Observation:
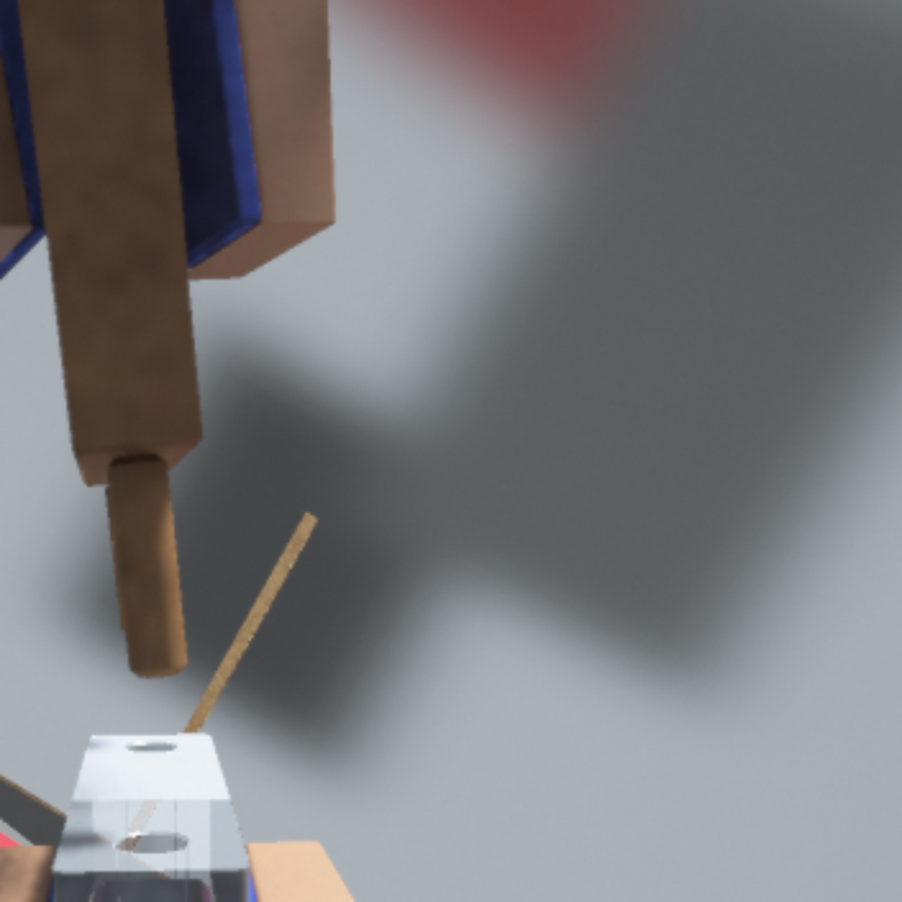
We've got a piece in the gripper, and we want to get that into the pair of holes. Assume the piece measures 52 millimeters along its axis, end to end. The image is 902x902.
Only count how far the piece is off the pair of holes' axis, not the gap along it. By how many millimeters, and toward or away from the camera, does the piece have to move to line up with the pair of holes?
3 mm toward the camera.
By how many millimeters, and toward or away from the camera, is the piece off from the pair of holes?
3 mm away from the camera.
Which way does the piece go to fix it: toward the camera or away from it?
Toward the camera, 3 mm.
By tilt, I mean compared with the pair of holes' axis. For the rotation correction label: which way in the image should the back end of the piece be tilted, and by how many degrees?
Right, 6°
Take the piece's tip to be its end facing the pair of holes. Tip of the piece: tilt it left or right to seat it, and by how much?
Left by 6°
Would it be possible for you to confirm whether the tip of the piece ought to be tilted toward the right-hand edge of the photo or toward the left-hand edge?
It ought to be tilted toward the left-hand edge.
